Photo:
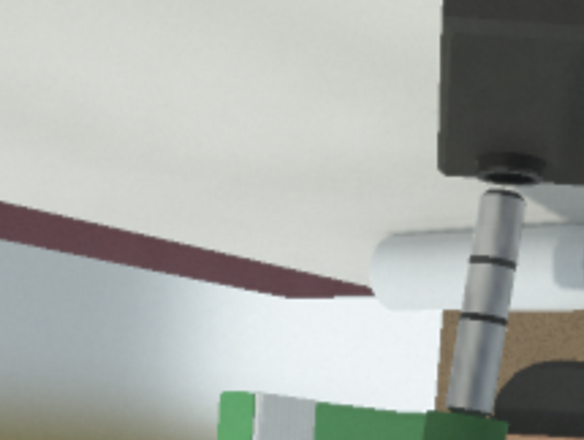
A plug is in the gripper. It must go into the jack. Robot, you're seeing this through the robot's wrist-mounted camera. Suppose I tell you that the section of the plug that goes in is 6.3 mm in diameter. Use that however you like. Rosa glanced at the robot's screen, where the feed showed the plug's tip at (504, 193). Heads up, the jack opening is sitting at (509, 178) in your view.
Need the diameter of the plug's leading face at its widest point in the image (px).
33
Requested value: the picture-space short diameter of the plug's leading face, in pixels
7
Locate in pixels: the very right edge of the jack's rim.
(534, 179)
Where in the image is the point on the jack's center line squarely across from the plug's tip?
(508, 192)
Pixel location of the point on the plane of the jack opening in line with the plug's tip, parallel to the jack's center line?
(505, 178)
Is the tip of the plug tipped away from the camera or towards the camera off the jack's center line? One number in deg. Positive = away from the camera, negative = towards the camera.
0
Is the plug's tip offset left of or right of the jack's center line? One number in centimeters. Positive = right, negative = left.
-0.1
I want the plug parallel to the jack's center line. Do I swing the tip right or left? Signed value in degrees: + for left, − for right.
5
